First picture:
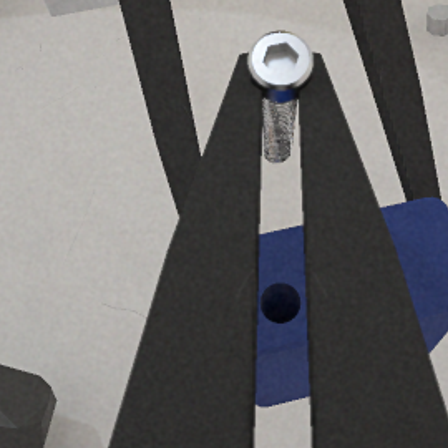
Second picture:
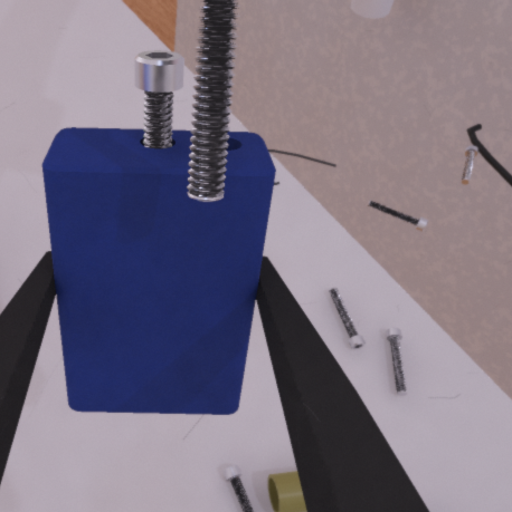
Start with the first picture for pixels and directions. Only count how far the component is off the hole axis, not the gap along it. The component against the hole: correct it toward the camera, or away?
toward the camera
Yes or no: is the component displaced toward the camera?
No
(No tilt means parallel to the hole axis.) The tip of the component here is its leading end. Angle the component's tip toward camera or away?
toward
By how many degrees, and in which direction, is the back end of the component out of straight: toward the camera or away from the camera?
7°, toward the camera
